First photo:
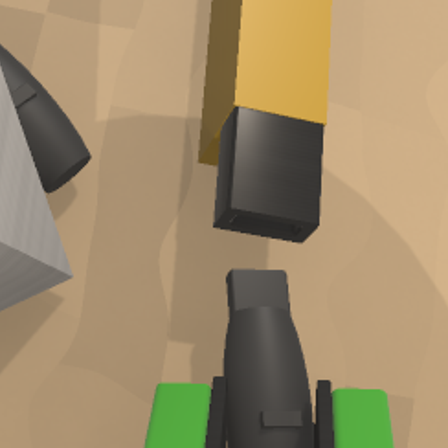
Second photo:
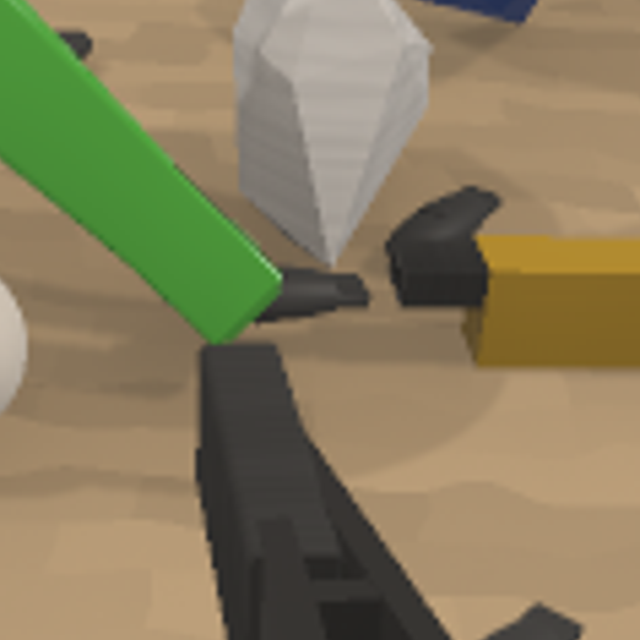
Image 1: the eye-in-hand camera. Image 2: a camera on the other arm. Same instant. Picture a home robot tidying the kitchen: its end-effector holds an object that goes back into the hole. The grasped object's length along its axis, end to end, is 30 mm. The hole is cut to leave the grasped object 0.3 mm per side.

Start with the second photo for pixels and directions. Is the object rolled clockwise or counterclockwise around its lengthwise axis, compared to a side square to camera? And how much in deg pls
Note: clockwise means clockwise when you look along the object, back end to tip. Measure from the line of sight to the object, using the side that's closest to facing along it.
Unclear from this view: probably between 41.0° clockwise and 12.0° counterclockwise. I'd look again from closer, or from another side.

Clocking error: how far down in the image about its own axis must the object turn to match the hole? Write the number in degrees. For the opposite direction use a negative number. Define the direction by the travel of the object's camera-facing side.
0.1

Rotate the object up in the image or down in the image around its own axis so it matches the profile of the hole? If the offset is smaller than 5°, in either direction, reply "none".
none

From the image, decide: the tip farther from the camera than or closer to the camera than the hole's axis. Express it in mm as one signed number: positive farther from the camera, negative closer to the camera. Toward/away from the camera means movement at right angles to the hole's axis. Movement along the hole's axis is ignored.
1

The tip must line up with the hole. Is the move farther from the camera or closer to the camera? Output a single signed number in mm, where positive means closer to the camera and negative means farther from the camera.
1

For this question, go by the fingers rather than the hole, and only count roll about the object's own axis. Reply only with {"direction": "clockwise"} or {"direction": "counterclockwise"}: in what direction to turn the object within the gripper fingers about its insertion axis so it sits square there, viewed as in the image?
{"direction": "counterclockwise"}

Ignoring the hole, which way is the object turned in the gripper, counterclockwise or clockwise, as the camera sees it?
It's turned clockwise in the gripper.

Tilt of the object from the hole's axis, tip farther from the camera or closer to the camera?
Farther

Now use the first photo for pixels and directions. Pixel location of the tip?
(256, 272)

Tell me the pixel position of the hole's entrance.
(265, 226)

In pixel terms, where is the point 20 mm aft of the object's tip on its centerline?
(270, 434)

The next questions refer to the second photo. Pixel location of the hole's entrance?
(396, 272)

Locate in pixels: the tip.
(363, 290)

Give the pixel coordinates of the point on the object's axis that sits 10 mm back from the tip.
(302, 292)

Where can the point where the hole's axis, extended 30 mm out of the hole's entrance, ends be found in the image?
(205, 269)

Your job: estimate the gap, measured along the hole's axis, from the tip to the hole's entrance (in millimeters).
5 mm

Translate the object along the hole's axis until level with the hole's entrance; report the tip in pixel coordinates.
(394, 290)

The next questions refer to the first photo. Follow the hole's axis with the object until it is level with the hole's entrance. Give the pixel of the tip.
(258, 235)

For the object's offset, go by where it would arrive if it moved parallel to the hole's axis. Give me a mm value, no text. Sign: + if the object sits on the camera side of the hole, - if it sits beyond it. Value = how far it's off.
-3
